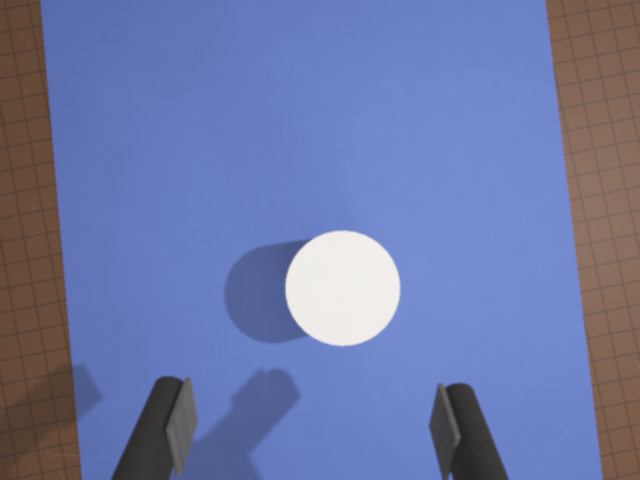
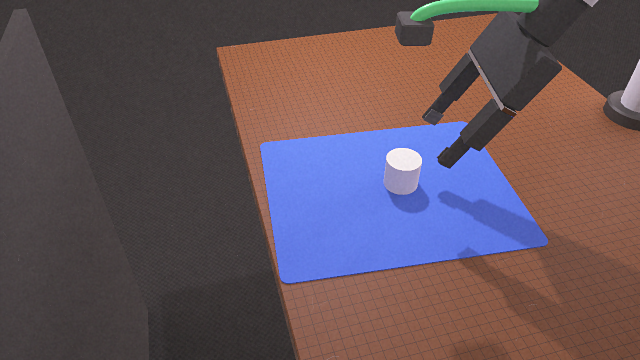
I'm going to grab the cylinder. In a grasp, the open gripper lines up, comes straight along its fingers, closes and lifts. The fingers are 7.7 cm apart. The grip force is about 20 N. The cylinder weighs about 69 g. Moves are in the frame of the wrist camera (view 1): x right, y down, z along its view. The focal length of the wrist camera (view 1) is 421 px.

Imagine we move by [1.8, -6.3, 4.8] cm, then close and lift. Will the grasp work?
No

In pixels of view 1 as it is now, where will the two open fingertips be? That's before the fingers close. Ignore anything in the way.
[267, 214] and [443, 218]

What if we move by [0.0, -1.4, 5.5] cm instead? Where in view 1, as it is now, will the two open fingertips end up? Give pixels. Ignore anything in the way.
[231, 322] and [400, 326]

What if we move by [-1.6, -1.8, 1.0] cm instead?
[158, 336] and [380, 341]

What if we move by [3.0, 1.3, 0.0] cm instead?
[287, 437] and [524, 443]

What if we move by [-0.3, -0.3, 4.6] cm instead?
[219, 351] and [397, 356]
